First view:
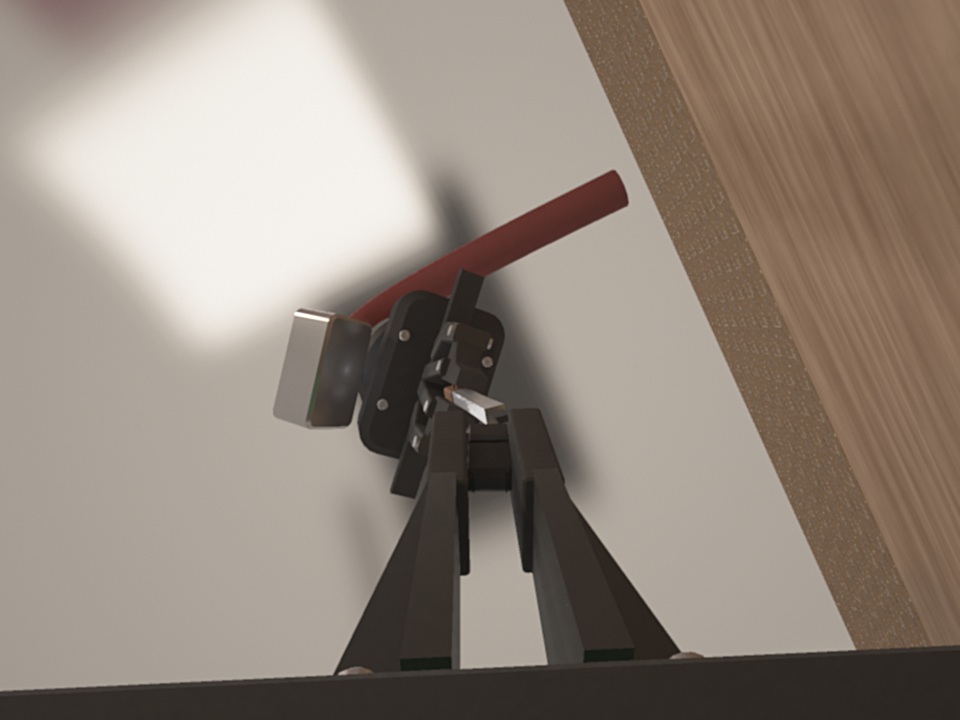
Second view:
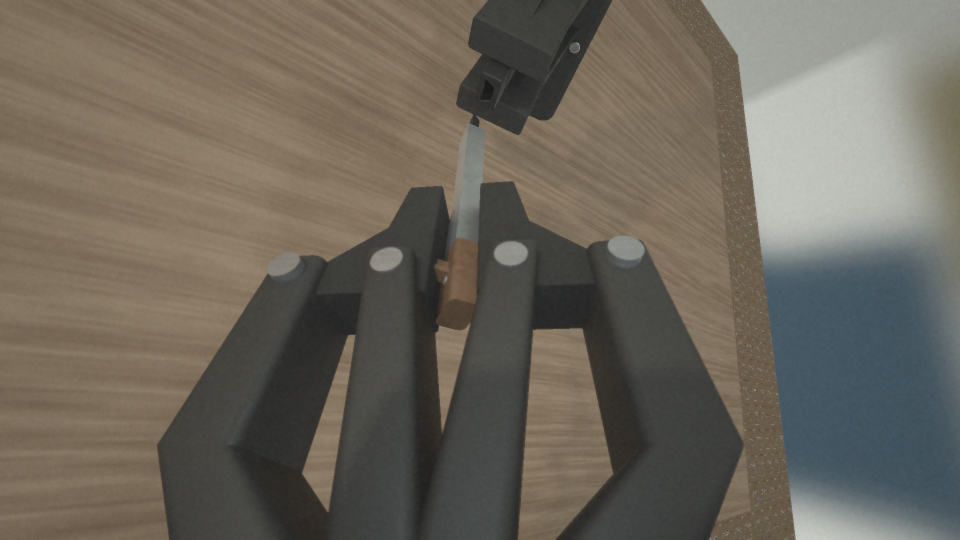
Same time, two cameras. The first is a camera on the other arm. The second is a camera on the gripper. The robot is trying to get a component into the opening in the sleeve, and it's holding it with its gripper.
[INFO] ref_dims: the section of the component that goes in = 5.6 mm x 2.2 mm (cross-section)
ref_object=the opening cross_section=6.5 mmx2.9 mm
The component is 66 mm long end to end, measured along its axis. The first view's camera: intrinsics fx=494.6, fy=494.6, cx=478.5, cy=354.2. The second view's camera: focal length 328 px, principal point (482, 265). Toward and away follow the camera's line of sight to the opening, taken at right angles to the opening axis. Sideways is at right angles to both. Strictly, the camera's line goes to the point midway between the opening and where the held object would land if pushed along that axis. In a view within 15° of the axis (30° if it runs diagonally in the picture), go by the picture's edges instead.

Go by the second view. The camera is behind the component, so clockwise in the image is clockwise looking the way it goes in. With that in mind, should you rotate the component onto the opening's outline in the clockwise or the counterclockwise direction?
Rotate it in the counterclockwise direction.
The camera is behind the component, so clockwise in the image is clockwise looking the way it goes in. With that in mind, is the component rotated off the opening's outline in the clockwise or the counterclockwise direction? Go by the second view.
It's rotated off in the clockwise direction.
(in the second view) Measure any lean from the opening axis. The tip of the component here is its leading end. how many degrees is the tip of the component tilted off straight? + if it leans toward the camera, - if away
-20°
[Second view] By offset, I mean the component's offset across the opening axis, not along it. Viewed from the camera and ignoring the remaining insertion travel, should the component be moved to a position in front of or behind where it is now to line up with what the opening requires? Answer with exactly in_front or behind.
in_front
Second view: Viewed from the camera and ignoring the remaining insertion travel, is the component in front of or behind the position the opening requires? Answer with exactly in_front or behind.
behind
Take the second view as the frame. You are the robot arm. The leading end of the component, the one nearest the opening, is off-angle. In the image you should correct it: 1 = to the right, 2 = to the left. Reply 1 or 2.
1
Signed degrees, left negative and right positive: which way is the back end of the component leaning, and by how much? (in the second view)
+11°
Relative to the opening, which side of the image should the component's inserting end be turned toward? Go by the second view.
Right
